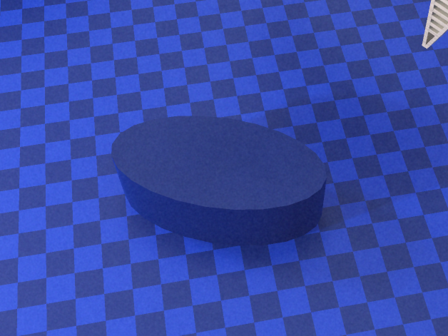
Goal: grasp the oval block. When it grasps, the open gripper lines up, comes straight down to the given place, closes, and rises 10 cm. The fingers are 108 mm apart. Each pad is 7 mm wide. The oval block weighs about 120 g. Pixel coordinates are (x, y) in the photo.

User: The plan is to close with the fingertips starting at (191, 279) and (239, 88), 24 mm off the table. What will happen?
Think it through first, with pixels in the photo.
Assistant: Way in: clear.
The fingers overlap it by 11 mm from their tips.
Width at the pads: 48 mm
Once gripped, the pads press on it head-on.
Weight: about 120 g
Center of mass: (219, 180), 0 mm horizontally from the middle of where it's gripped
The pads can hold that.
Answer: It's held firmly, and lifts cleanly.
